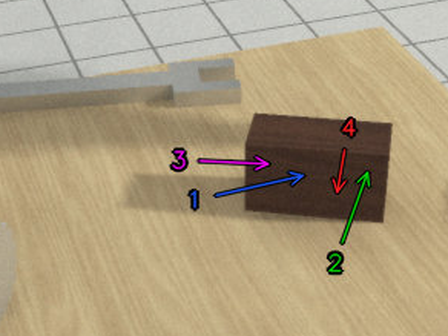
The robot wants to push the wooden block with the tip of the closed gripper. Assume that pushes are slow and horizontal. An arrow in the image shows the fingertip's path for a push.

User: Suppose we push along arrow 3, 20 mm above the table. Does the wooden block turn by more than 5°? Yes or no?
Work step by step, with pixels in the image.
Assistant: The push goes from (199, 160) to (267, 163).
In the image, it goes mostly right.
The center of mass is at (317, 167).
The push's line passes through the center of mass.
Pushing right, through the center of mass, slides it with almost no turn.
Answer: No
